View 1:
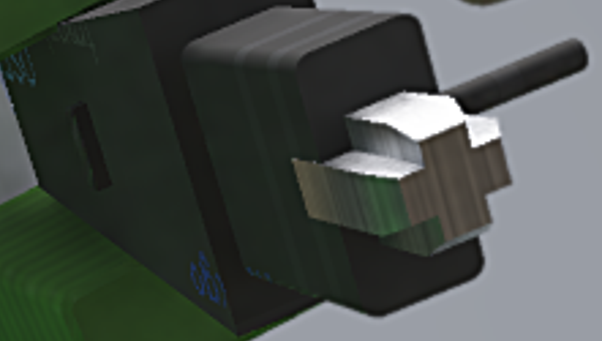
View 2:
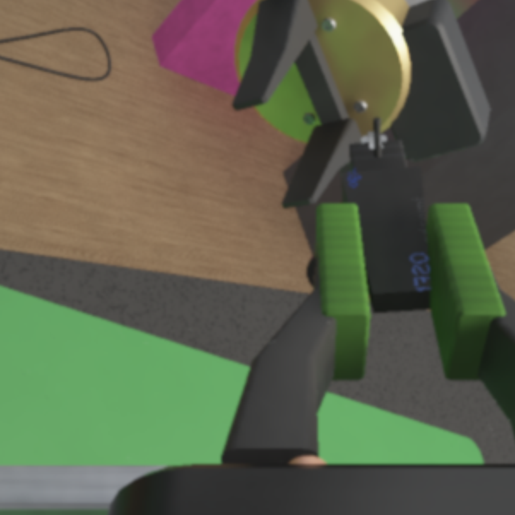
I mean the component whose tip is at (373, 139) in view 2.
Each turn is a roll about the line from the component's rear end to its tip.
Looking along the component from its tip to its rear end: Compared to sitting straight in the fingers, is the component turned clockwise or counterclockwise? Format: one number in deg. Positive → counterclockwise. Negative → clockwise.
-5
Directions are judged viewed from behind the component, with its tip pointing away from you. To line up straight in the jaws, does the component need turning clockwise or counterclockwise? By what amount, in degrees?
5 deg clockwise
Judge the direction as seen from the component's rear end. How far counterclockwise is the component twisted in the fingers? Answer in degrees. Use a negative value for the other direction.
5
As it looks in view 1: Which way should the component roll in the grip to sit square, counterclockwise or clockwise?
Counterclockwise
